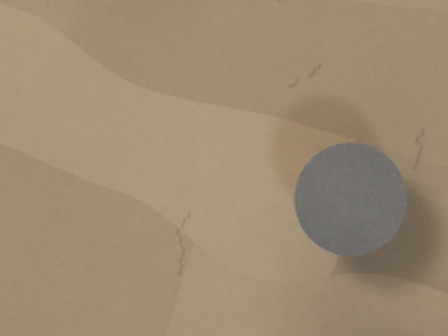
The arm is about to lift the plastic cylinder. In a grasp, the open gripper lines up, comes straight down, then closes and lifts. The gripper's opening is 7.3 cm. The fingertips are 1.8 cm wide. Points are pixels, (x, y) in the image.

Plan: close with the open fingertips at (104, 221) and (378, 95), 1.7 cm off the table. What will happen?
A finger catches its edge, and pushes it aside.
